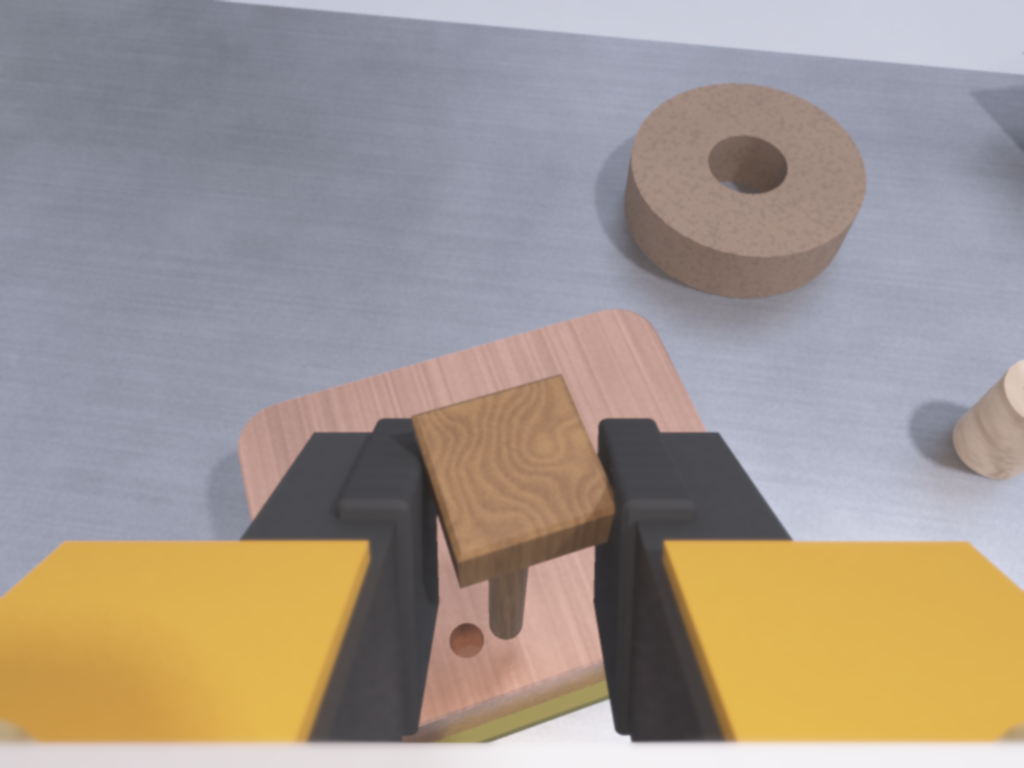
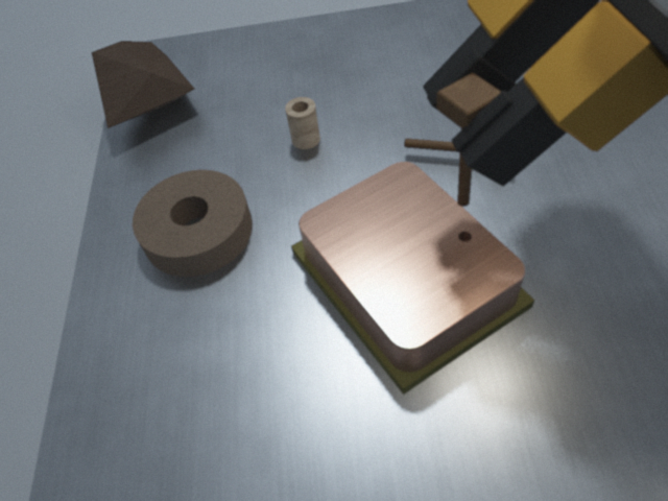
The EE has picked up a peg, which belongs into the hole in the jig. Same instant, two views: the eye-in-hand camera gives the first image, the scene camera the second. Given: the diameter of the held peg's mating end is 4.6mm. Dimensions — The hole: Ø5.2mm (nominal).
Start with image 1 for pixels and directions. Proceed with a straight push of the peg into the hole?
Not yet. Move the peg 6.0 mm left and 0.7 mm up in the image. Then guide it straight in.
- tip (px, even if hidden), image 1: [505, 624]
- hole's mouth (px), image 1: [466, 640]
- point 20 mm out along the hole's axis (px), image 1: [458, 603]
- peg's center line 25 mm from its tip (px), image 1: [508, 560]
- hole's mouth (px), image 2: [464, 236]
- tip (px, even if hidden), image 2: [463, 203]
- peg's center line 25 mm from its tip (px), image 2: [466, 153]
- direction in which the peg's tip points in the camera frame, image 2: [0.13, 0.61, 0.78]
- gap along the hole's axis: 12.4 mm
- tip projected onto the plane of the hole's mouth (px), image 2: [460, 224]
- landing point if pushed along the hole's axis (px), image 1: [506, 645]
